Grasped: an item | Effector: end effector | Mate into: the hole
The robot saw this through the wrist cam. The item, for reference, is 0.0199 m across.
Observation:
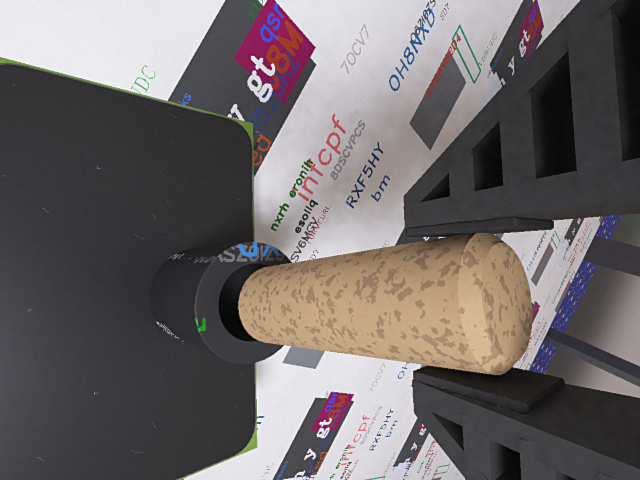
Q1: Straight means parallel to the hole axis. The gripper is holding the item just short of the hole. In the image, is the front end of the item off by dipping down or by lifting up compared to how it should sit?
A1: down

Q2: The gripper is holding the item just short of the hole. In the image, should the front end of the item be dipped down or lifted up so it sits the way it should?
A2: up
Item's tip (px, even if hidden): [269, 304]
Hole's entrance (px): [255, 301]
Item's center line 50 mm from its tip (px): [430, 301]
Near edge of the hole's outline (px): [219, 296]
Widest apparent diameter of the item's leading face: 60 px
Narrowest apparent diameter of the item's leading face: 51 px
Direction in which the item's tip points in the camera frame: [-0.66, 0.14, 0.74]
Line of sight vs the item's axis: 31°
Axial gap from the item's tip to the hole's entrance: 8.9 mm
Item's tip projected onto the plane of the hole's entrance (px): [253, 301]
